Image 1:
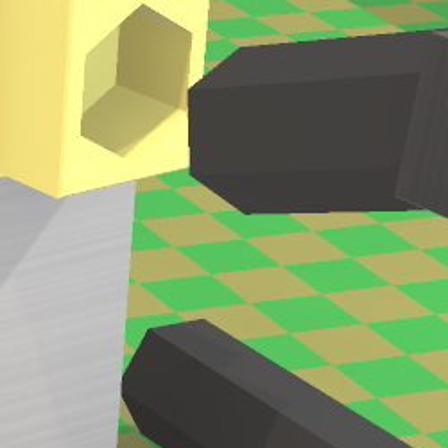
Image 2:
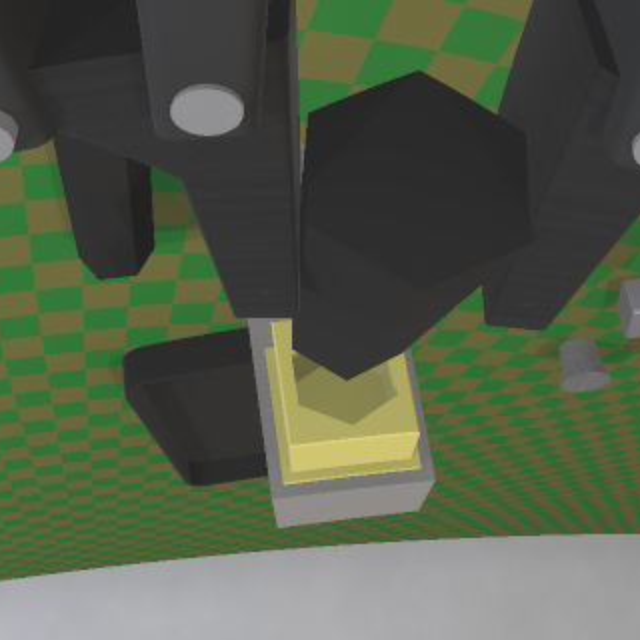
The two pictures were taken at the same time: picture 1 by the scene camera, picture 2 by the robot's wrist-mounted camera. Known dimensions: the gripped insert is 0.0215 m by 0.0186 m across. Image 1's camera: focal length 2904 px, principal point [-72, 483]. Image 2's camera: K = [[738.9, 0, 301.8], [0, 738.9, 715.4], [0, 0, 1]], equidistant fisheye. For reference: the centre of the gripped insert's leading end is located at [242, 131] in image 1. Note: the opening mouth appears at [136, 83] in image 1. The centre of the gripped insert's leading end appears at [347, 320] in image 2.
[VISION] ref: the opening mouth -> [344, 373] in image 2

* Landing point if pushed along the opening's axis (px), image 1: [136, 89]
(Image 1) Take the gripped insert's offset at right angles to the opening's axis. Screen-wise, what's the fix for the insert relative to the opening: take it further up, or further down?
Take it further up on the screen.
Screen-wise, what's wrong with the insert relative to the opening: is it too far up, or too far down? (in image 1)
It's too far down on the screen.
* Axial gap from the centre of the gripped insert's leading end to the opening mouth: 20.4 mm
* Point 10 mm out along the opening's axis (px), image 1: [187, 103]
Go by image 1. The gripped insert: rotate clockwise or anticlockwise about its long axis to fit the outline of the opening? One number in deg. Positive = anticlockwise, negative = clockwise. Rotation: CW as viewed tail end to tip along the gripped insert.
8
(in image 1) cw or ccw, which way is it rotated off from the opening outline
cw
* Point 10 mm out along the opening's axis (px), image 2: [346, 351]
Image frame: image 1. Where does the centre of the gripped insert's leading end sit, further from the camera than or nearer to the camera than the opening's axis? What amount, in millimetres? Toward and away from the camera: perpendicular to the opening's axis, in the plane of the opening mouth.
Further, 0.4 mm
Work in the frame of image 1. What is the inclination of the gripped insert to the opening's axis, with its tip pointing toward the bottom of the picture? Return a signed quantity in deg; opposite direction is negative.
16
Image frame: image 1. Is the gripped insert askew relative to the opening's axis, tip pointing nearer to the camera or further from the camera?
Further
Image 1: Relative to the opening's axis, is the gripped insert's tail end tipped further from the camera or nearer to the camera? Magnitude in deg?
Nearer, 8°
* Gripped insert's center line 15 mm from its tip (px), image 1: [324, 126]
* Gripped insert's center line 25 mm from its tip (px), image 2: [364, 285]
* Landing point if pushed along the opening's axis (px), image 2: [343, 370]
